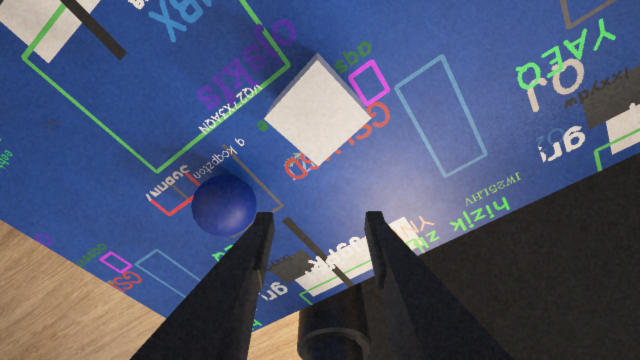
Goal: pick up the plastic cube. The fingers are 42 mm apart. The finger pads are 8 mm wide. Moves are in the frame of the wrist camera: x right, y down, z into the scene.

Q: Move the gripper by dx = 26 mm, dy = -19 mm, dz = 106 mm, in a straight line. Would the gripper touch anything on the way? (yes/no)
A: yes

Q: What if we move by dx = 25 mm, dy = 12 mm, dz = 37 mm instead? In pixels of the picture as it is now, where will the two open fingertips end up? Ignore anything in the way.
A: [325, 232] and [395, 231]

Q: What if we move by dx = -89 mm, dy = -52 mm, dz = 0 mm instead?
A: [81, 109] and [172, 108]

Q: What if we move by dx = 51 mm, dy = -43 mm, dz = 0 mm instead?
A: [383, 128] and [473, 128]

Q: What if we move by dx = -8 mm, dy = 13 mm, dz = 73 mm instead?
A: [280, 223] and [337, 222]

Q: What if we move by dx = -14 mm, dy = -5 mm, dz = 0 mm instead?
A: [243, 211] and [333, 210]

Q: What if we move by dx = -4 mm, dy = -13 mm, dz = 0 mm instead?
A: [265, 192] and [355, 192]

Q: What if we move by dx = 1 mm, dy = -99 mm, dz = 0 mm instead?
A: [276, 8] and [367, 8]
